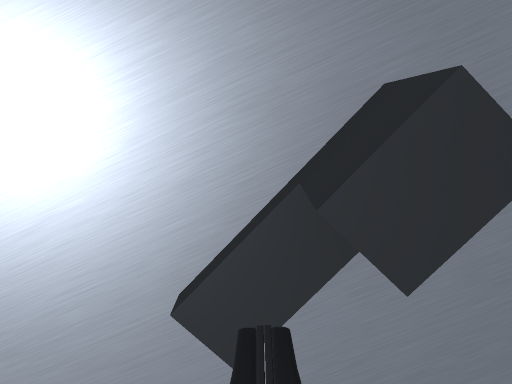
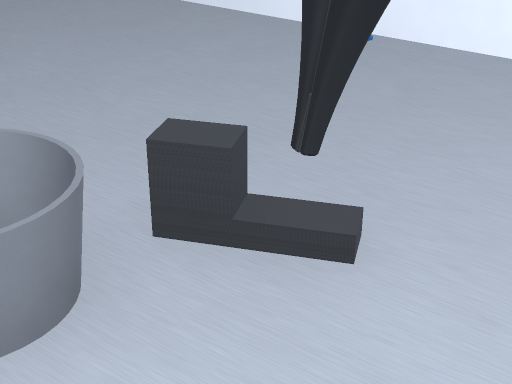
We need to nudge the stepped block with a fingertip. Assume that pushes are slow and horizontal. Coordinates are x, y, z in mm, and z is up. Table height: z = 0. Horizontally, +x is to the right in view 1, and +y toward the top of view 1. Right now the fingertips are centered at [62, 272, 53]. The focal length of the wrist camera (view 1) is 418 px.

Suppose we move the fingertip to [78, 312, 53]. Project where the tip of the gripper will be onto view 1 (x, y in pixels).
[330, 191]

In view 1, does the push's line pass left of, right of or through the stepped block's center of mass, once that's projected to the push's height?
Left of it

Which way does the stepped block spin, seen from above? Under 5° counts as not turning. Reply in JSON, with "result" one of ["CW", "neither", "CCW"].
{"result": "CW"}
